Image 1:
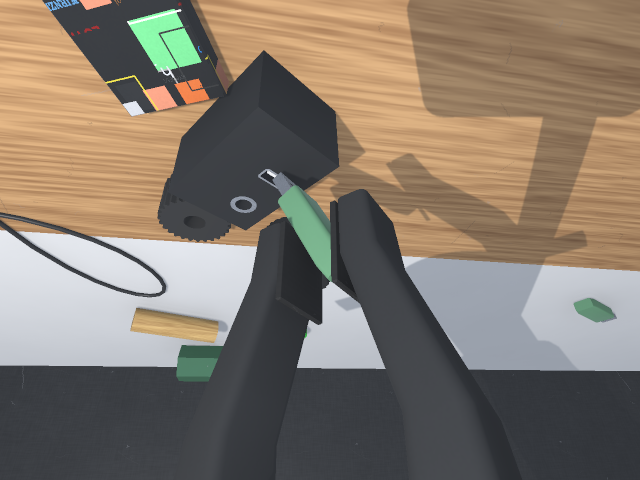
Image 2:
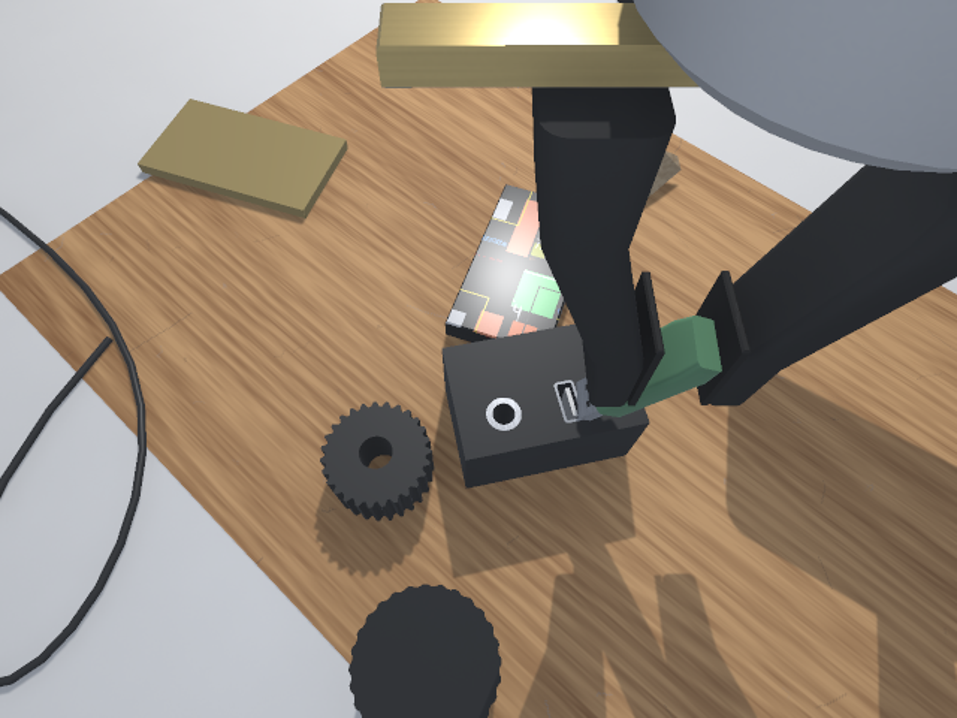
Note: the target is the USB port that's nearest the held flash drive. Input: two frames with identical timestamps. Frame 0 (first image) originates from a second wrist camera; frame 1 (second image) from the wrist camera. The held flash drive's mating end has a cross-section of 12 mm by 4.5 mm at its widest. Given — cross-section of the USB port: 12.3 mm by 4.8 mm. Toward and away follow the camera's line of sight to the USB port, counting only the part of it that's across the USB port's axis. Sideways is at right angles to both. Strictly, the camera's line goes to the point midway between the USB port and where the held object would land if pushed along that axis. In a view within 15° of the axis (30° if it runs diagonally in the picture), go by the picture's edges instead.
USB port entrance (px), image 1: (275, 180)
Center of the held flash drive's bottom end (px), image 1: (285, 183)
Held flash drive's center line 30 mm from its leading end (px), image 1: (318, 233)
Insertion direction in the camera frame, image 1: [-0.02, -0.83, 0.56]
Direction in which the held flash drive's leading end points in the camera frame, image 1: [-0.43, -0.66, 0.62]
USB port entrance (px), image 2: (568, 401)
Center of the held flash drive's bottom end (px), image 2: (582, 401)
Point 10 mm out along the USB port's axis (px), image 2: (573, 388)
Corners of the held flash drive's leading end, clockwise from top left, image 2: (575, 382), (587, 384), (590, 421), (577, 419)
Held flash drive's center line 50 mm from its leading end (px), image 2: (705, 344)
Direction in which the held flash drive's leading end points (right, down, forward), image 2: [-0.44, 0.33, 0.84]
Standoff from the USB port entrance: 2.6 mm
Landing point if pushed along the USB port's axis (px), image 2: (581, 404)
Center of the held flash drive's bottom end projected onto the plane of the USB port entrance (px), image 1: (285, 178)

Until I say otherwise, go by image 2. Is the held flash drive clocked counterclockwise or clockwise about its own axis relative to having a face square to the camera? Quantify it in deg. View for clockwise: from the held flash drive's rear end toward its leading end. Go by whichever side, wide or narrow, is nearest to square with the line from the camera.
Clockwise, 28 degrees

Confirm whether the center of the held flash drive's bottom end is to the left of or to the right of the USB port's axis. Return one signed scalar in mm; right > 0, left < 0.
+4.0

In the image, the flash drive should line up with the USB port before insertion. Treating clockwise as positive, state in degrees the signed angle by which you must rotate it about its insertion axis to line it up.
-12°

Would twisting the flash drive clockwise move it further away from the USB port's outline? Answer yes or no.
Yes

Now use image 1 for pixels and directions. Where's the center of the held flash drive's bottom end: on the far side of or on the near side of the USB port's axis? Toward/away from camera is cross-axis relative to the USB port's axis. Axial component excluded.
Near side

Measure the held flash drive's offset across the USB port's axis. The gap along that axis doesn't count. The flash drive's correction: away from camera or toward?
Away from the camera.

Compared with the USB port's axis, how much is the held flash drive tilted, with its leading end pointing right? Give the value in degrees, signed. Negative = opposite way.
-23

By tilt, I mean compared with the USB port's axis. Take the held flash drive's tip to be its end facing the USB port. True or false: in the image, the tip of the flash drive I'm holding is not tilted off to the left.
False
